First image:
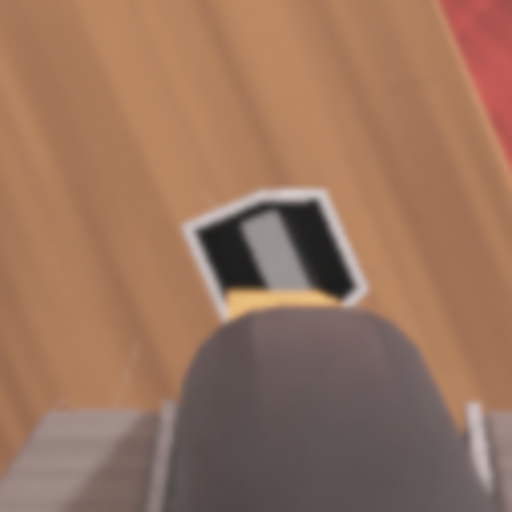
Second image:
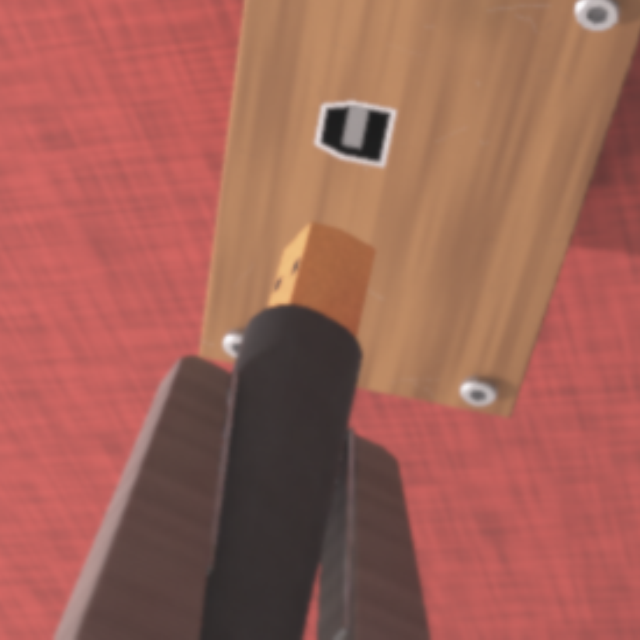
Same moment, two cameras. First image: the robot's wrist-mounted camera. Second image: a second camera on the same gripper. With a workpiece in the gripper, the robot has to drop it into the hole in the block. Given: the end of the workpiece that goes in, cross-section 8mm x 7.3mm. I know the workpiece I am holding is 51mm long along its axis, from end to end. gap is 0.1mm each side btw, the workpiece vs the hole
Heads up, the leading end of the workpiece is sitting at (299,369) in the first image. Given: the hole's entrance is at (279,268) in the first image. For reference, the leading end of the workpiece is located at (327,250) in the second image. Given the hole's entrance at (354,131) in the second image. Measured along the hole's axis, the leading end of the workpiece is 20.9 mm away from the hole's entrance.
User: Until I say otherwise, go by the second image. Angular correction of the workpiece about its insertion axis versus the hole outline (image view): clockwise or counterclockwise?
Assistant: counterclockwise
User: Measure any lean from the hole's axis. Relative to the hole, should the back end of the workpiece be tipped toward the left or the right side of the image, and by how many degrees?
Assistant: Toward the right side, 2 degrees
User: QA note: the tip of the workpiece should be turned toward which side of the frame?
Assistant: Left
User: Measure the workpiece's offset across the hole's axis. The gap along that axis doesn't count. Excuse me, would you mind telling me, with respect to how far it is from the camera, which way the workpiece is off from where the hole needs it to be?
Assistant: Too near the camera
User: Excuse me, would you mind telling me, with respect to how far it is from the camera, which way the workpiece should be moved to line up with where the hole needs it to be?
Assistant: Farther from the camera
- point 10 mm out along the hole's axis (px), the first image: (277,295)
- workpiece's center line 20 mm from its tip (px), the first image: (314,449)
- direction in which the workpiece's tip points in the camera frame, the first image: [-0.05, -0.06, 1.00]
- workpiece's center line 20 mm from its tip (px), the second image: (287,409)
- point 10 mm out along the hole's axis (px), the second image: (342,192)
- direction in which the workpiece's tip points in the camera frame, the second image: [0.15, -0.57, 0.81]
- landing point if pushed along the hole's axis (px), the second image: (354,116)
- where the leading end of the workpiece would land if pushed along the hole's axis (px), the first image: (300,301)
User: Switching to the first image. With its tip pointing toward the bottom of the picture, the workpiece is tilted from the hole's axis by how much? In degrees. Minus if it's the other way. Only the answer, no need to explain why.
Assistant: 1
